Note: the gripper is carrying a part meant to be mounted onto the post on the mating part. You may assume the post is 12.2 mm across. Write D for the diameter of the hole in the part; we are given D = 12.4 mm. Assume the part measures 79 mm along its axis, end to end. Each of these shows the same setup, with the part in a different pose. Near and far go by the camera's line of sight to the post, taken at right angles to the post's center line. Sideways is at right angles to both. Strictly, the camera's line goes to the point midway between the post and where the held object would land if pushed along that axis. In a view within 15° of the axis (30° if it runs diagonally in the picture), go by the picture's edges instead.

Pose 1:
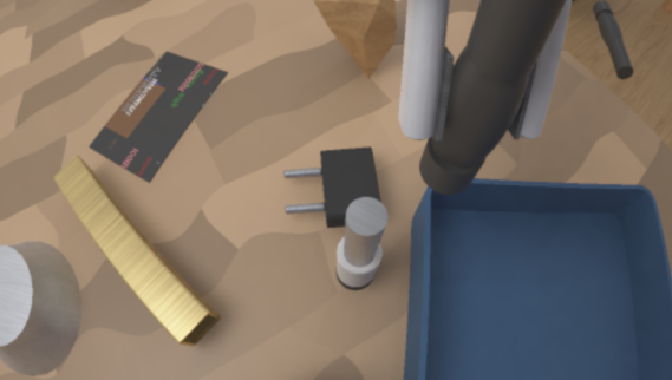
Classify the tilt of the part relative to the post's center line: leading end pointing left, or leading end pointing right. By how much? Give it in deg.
0 degrees
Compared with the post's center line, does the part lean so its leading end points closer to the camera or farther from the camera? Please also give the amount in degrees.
0 degrees
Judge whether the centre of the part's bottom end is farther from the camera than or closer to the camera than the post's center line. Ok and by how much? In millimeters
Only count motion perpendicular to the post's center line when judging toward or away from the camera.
Farther, 20.7 mm
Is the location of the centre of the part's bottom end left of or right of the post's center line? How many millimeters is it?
Right, 17.0 mm
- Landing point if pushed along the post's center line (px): (442, 178)

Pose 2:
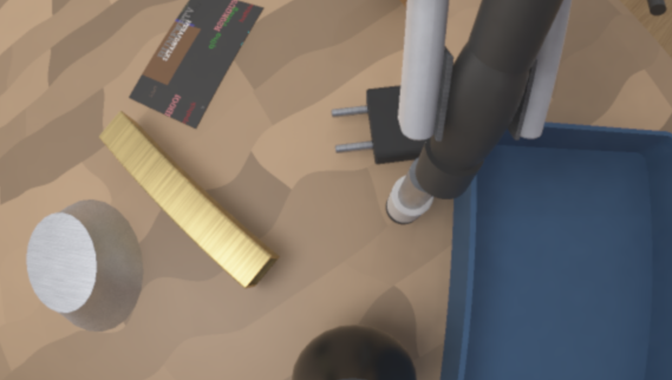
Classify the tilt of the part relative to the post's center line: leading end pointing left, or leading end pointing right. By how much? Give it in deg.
Left, 6 degrees
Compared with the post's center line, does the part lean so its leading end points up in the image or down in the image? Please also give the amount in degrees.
Down, 18 degrees
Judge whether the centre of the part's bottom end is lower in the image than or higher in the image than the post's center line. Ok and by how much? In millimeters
Lower, 1.8 mm
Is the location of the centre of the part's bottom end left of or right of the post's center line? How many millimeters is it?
Right, 3.1 mm
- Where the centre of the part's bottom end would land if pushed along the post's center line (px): (438, 179)

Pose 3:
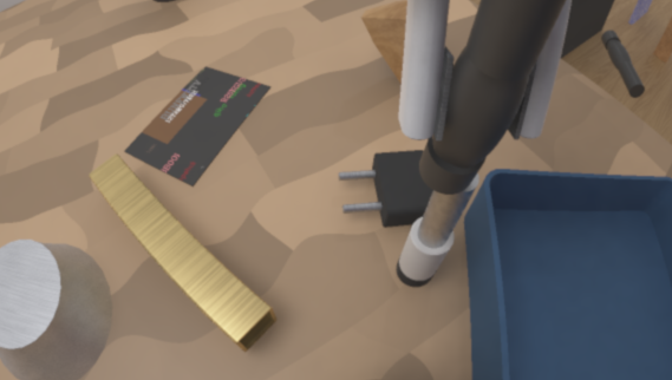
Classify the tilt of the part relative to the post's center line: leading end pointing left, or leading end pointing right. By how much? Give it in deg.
Left, 3 degrees
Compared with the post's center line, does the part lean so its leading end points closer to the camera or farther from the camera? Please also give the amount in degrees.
Farther, 8 degrees
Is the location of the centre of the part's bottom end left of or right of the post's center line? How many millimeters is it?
Left, 4.6 mm
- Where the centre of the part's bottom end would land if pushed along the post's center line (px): (445, 172)

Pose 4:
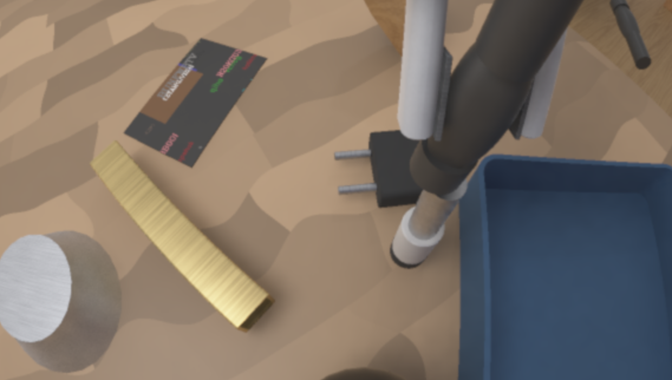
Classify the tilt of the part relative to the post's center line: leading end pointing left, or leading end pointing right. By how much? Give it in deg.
Left, 5 degrees
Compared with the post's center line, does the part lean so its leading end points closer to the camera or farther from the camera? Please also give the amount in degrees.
Closer, 3 degrees
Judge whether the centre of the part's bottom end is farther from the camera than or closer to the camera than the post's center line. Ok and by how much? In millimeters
Farther, 0.4 mm
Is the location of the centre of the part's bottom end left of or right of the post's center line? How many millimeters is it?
Left, 4.8 mm
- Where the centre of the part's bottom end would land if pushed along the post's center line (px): (434, 174)

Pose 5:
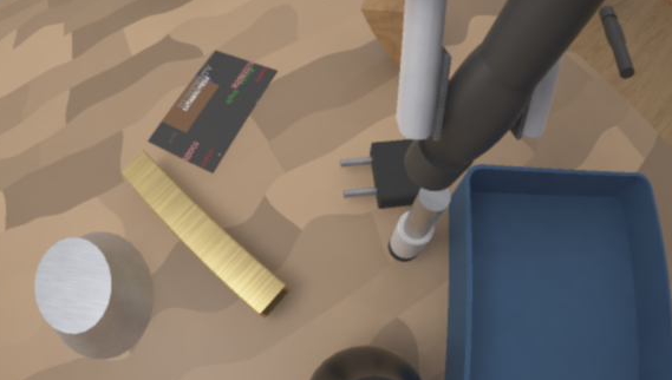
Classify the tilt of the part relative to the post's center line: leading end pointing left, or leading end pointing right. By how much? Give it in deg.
Left, 8 degrees
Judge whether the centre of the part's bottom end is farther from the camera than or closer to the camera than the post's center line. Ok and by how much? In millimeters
Closer, 6.8 mm
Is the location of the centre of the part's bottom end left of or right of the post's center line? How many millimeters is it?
Left, 5.9 mm
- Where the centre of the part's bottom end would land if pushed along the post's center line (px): (413, 203)

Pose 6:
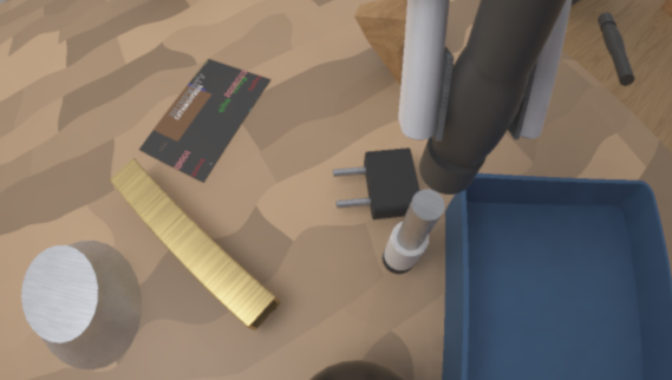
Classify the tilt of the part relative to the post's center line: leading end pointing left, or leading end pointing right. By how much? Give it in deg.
0 degrees
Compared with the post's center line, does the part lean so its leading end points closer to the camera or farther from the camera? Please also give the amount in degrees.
0 degrees
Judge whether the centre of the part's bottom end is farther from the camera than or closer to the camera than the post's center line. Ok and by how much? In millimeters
0.0 mm
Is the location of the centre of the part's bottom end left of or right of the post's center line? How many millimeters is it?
0.0 mm
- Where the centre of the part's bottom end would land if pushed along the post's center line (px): (428, 204)

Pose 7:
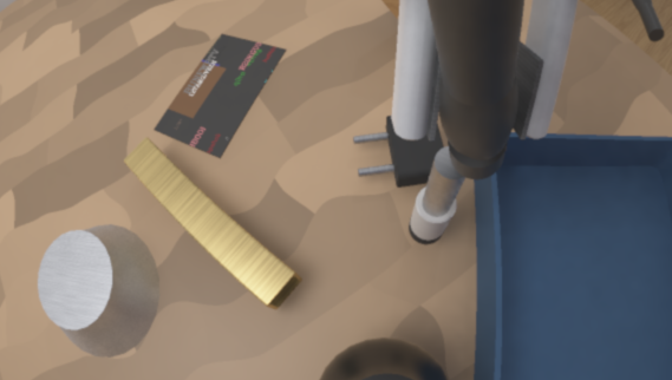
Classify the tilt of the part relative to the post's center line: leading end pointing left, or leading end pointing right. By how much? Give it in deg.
Right, 8 degrees
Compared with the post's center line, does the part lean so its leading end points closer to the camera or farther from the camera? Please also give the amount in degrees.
Farther, 13 degrees
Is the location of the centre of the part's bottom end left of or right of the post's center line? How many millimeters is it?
Right, 6.0 mm
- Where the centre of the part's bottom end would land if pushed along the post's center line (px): (471, 165)

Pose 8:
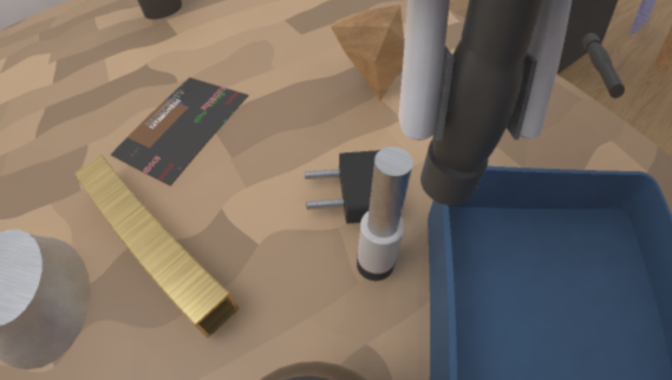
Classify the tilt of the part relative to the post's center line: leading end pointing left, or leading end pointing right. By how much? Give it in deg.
Left, 1 degree
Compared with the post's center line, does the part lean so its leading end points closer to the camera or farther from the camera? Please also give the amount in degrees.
Farther, 2 degrees
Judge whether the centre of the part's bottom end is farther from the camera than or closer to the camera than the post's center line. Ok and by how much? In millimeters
Closer, 6.8 mm
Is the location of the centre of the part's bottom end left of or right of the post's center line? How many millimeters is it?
Right, 17.7 mm
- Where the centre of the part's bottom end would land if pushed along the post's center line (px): (445, 190)
